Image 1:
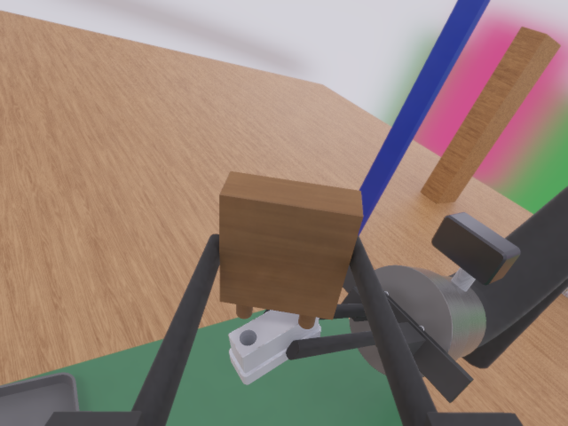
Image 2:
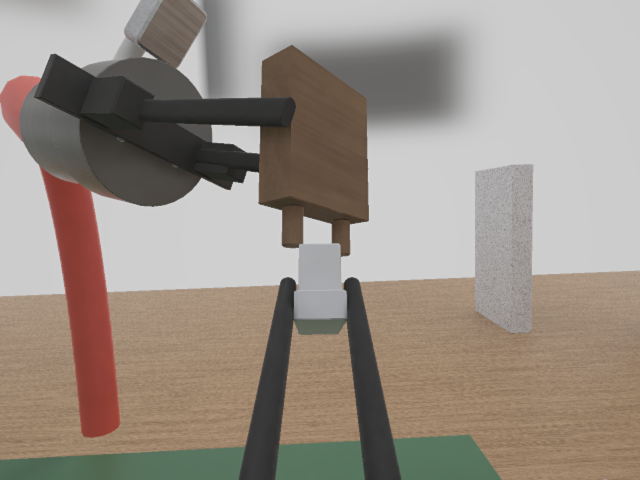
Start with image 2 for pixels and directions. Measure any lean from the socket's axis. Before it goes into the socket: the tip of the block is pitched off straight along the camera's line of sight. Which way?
Away from the lens
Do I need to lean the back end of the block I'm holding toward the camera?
No.
